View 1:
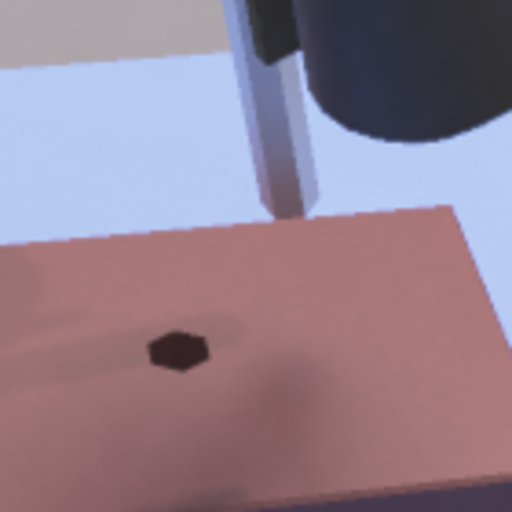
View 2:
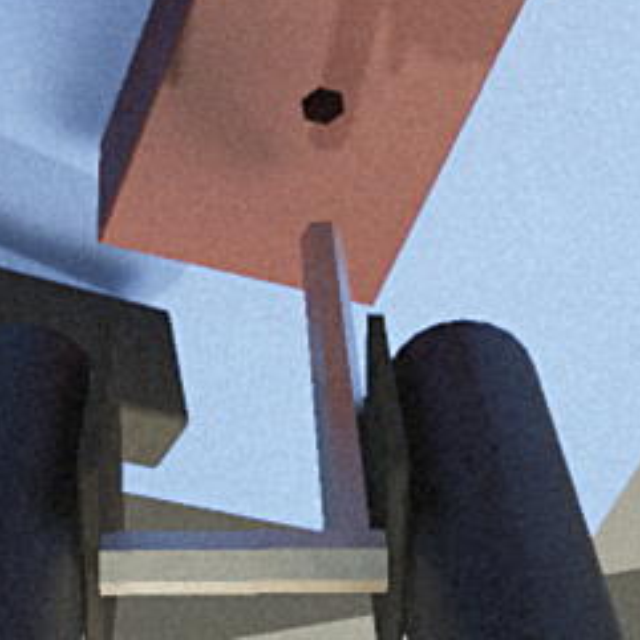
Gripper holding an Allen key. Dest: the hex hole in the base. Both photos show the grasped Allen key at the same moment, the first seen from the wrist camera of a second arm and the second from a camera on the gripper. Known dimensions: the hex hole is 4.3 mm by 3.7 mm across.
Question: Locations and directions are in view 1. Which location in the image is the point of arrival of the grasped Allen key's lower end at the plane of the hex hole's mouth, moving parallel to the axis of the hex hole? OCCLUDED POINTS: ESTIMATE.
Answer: (287, 324)

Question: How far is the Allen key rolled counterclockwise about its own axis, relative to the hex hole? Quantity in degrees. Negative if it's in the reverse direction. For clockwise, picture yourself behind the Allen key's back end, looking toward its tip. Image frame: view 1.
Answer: 19

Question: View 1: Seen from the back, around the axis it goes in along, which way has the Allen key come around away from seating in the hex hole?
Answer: Counterclockwise

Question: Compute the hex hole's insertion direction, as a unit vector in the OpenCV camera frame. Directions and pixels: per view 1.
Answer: [-0.04, 0.81, 0.59]

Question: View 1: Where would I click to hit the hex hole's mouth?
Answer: (178, 351)

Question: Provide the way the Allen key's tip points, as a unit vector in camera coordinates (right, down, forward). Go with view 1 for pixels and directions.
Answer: [0.11, 0.71, 0.70]

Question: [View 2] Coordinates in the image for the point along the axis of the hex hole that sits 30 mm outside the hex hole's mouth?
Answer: (362, 330)

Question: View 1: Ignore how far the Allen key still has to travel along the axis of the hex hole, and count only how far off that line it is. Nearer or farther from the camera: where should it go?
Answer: nearer

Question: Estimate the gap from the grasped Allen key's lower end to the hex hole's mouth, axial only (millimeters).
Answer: 10 mm

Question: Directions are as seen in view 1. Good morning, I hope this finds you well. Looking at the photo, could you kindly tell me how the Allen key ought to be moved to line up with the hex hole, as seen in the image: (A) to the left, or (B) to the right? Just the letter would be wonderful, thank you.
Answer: A

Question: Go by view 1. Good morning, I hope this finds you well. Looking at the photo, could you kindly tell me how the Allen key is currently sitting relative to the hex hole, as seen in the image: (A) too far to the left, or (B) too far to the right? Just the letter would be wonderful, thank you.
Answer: B

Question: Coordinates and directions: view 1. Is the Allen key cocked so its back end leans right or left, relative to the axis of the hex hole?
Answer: Left

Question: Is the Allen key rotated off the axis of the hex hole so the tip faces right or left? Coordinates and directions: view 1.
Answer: Right

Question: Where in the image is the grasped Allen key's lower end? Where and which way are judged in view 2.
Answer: (320, 236)

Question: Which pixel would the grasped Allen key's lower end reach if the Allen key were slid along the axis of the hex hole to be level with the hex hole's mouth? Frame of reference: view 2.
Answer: (310, 172)

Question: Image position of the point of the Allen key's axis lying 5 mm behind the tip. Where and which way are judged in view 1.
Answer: (280, 143)

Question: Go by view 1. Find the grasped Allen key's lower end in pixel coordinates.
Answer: (291, 203)

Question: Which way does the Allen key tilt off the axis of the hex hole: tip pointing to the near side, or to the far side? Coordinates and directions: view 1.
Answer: Far side

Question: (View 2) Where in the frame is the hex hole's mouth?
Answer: (322, 106)

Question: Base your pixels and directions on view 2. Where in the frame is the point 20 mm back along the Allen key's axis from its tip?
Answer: (333, 355)

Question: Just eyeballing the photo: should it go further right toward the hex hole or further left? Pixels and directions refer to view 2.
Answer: It should go further right.

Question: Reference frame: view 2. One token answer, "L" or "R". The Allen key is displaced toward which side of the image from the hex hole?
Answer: L

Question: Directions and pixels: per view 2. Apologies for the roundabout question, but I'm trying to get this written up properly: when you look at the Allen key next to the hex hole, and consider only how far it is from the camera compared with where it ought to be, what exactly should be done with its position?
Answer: Move it closer to the camera

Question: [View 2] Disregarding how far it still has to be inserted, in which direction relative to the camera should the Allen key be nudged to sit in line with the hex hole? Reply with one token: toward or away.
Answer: toward
